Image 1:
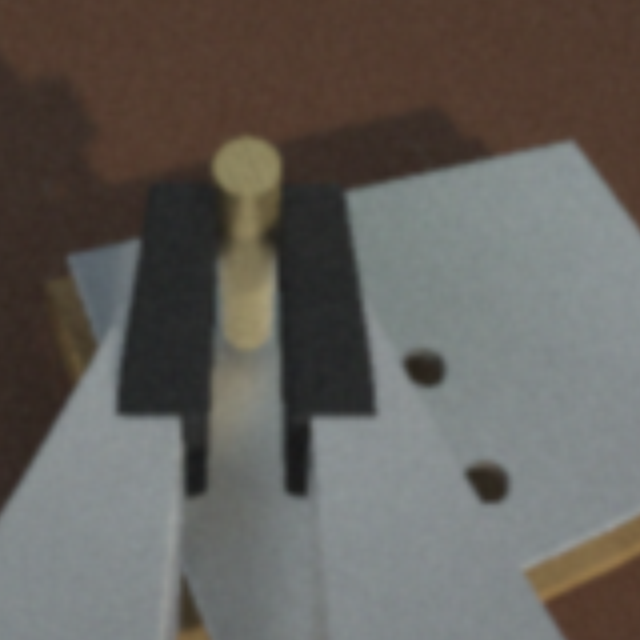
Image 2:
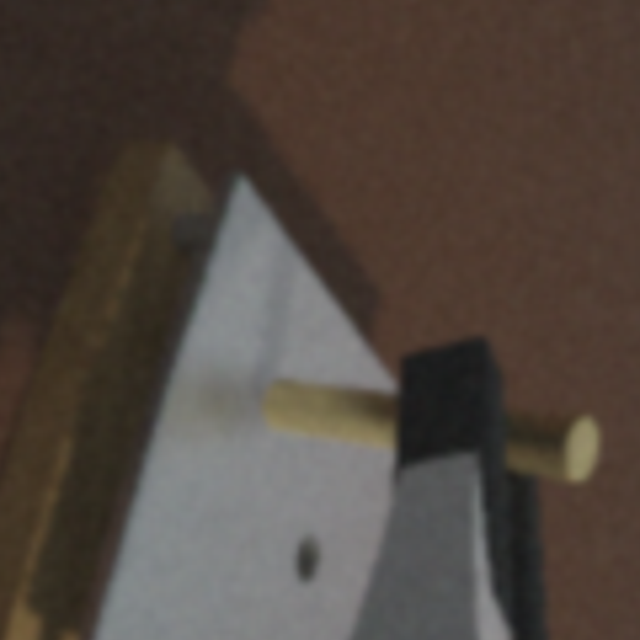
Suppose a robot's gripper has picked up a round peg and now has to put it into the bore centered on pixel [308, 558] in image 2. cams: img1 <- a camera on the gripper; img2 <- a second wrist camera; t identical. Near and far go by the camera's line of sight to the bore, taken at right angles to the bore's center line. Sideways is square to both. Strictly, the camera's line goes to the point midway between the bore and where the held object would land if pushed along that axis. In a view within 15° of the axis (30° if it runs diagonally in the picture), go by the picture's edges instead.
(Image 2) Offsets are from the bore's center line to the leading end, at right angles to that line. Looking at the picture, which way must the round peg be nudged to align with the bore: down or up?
Down
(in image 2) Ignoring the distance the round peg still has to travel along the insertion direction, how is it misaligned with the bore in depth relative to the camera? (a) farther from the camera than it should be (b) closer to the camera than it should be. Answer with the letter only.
b
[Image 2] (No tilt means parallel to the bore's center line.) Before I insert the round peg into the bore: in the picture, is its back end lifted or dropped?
Dropped
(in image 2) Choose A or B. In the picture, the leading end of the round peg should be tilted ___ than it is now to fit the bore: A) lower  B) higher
A
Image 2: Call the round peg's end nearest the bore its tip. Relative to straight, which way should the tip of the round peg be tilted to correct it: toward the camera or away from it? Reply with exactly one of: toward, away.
toward
